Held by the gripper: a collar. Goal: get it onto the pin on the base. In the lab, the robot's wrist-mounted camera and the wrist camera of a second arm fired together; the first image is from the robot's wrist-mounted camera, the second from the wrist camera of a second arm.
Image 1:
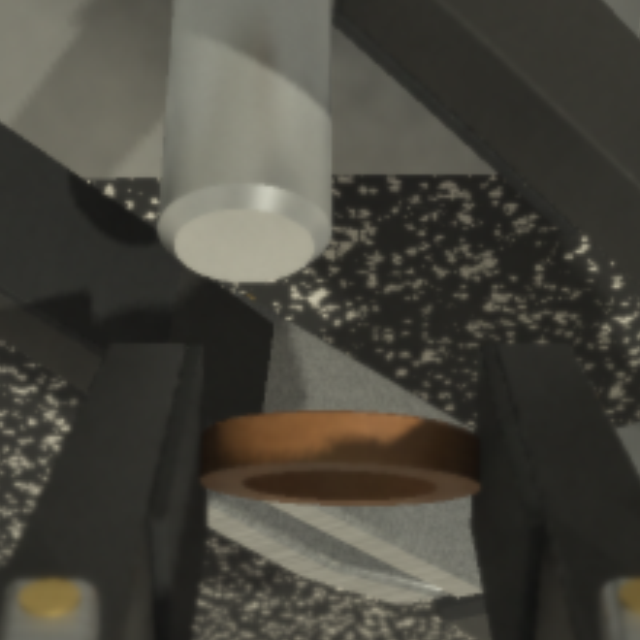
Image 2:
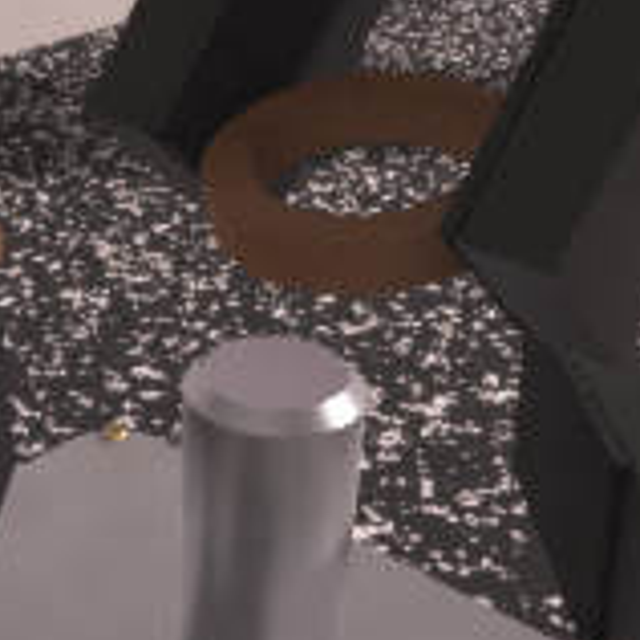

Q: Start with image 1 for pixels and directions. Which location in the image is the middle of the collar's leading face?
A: [341, 438]

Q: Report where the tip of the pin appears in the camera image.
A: [244, 247]

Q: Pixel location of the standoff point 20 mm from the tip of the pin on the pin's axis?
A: [239, 404]

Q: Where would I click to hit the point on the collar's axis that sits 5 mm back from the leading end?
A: [339, 483]

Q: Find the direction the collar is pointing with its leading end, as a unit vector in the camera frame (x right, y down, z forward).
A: [0.03, -0.98, 0.19]

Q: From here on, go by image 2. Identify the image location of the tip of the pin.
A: [276, 370]

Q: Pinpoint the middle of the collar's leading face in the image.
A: [369, 200]

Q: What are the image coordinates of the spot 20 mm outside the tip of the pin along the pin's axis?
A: [287, 195]

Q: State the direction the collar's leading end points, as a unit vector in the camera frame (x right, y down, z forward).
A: [0.13, 0.77, 0.63]

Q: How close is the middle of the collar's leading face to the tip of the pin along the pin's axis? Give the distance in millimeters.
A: 23.3 mm

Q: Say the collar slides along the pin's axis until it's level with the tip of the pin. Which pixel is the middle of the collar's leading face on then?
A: [348, 414]

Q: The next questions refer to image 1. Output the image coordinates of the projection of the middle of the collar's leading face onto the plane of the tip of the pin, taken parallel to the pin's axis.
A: [339, 254]

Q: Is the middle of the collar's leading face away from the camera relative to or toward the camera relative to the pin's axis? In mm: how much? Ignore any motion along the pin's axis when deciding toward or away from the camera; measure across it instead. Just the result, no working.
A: 1.4 mm away

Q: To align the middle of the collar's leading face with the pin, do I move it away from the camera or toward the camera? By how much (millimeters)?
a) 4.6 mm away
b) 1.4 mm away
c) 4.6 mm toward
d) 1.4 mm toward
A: d

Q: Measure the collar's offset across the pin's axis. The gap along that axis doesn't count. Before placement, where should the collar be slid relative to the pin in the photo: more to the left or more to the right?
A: It should be slid more to the left.

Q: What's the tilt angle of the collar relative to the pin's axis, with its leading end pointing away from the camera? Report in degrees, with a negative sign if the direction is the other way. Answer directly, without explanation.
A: -14

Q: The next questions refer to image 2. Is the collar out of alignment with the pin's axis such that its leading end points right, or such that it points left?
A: right

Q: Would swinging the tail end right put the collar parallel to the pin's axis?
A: yes
